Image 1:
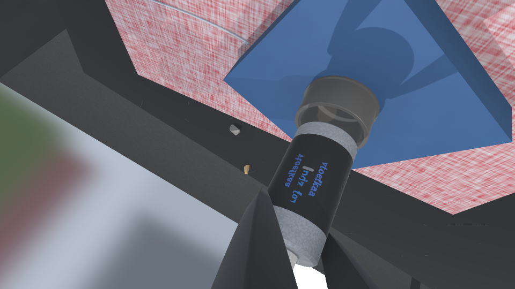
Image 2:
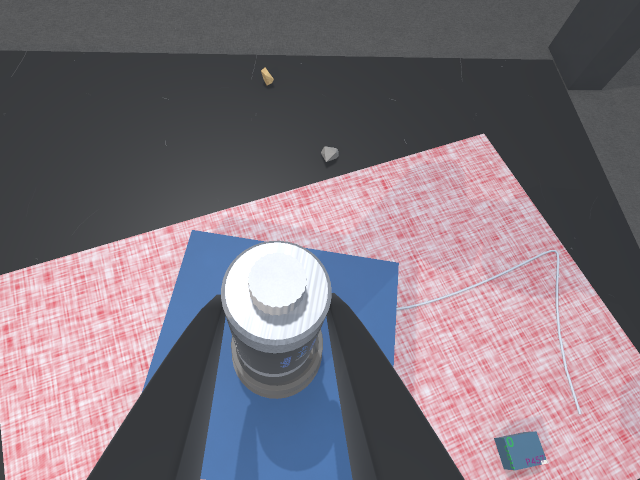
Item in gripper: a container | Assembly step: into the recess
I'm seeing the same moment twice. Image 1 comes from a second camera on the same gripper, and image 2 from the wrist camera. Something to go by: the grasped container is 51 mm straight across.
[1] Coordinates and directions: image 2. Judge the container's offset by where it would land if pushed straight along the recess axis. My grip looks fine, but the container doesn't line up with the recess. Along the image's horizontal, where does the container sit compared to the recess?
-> To the left of it.

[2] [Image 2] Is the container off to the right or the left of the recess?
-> It's off to the left.

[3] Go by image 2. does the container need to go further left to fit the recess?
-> no
